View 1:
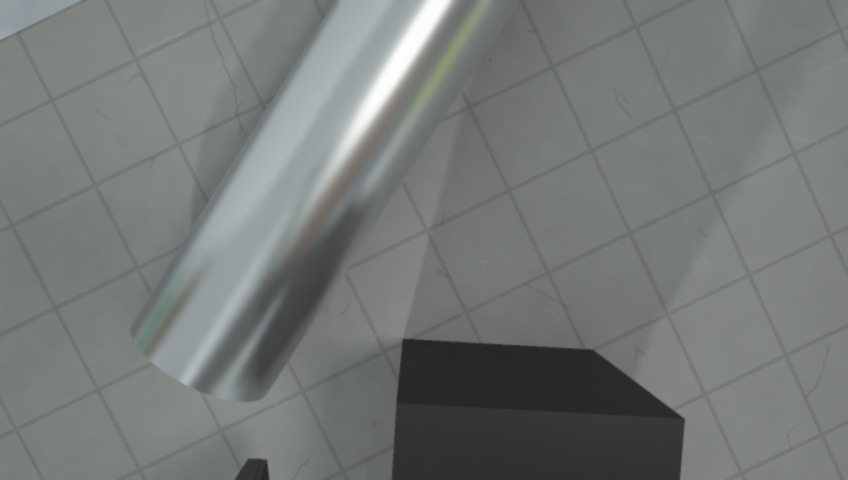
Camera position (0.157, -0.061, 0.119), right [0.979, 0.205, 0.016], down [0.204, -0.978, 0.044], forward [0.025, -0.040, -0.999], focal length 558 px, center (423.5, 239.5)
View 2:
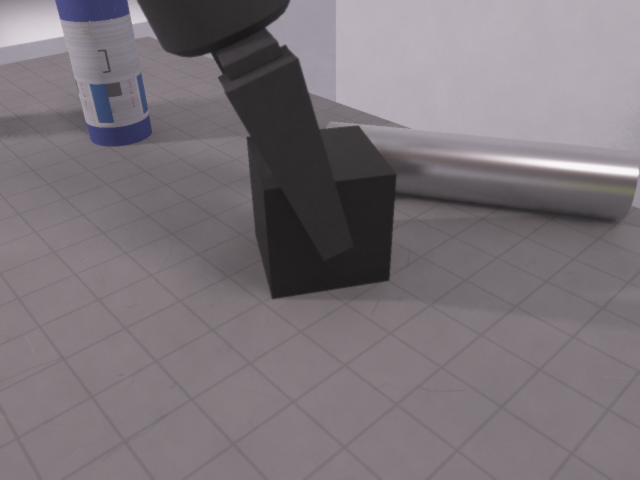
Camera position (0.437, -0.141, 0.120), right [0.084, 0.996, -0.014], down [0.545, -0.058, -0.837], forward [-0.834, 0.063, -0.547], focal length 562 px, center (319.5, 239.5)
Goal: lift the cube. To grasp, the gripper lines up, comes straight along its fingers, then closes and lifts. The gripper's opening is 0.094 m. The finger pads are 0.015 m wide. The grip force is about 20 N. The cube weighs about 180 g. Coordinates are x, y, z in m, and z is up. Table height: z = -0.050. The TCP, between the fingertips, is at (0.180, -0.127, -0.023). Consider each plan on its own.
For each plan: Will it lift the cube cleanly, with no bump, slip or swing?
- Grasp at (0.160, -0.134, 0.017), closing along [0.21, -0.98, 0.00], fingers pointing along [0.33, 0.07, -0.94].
No
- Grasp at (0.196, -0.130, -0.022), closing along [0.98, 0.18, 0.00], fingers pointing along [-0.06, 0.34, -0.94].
Yes
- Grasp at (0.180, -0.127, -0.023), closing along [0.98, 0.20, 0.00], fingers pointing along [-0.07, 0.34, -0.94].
Yes
